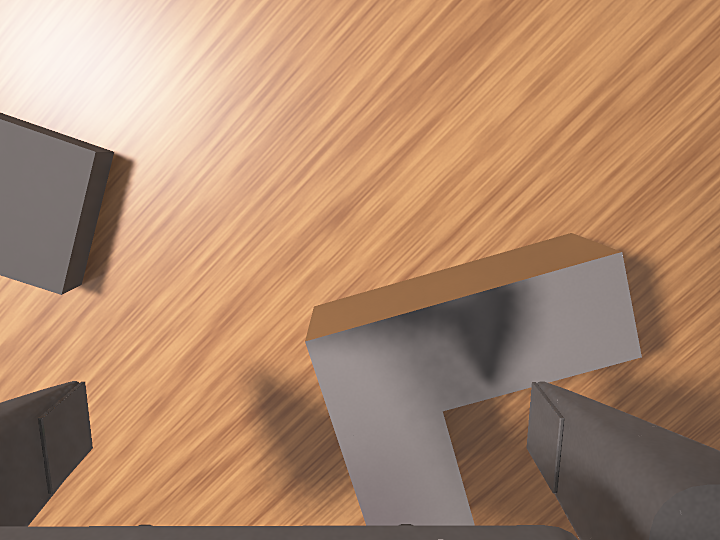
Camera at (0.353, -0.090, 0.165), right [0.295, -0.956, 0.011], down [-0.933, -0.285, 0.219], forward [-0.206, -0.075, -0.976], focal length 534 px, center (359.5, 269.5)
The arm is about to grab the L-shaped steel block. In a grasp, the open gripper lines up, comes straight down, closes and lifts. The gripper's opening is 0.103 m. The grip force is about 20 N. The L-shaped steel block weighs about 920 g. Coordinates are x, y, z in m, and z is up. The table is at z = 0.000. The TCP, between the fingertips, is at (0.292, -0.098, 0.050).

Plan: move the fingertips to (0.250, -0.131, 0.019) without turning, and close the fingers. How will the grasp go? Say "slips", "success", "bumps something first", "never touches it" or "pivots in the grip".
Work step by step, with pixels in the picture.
Open fingertips: (217, 510) and (546, 509)
Their height above the table: 0.019 m
Way in: clear.
The fingers overlap it by 0.014 m from their tips.
Width at the pads: 0.030 m
Once gripped, the pads press on it about 5° from head-on.
Weight: about 920 g
Center of mass: (443, 368), 0.045 m horizontally from the middle of where it's gripped
That's more twist than the pads can resist.
Answer: pivots in the grip

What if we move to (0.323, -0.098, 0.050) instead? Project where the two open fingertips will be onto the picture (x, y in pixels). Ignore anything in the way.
(116, 289) and (579, 291)

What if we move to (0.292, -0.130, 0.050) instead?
(225, 451) and (654, 451)

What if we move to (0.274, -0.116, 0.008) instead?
(199, 413) and (520, 413)

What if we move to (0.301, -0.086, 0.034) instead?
(82, 340) and (480, 341)

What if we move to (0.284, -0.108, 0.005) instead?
(185, 375) and (505, 376)
